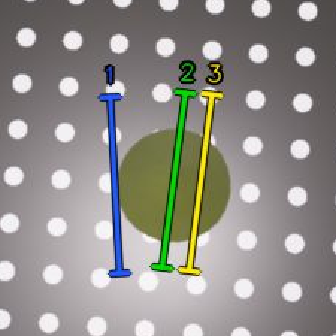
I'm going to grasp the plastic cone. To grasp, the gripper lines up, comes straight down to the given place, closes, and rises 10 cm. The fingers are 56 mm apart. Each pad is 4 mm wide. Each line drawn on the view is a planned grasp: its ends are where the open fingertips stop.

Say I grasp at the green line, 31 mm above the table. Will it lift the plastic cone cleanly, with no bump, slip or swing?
Yes.
